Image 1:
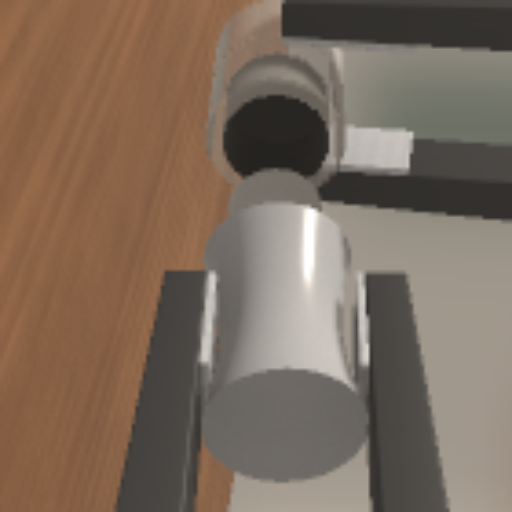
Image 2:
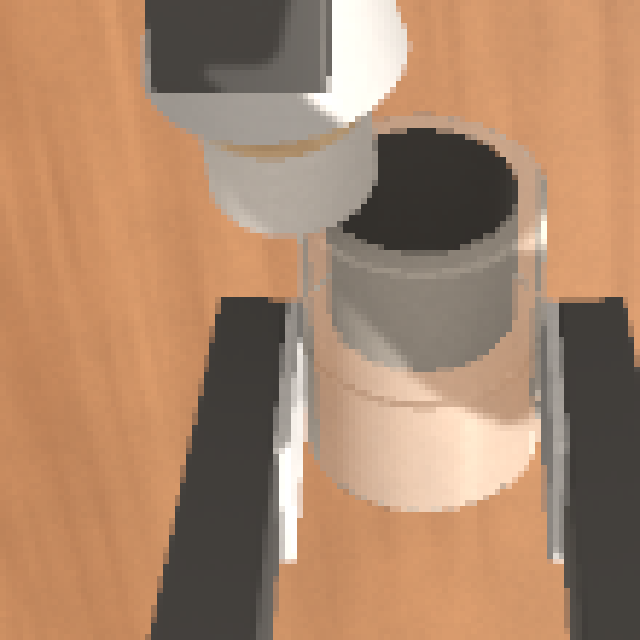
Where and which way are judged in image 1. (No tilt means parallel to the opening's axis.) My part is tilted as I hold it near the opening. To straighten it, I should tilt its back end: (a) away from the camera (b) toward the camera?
b
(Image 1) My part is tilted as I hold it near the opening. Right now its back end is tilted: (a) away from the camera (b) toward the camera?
a
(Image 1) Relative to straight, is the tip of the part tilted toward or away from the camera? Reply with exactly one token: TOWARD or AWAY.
TOWARD
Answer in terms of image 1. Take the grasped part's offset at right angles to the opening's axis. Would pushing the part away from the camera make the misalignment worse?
Yes
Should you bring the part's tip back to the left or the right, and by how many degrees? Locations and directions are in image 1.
The right, 2.6°
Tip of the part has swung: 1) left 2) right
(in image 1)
1
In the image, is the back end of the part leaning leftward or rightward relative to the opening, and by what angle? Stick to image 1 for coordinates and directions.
Rightward, 2.6°
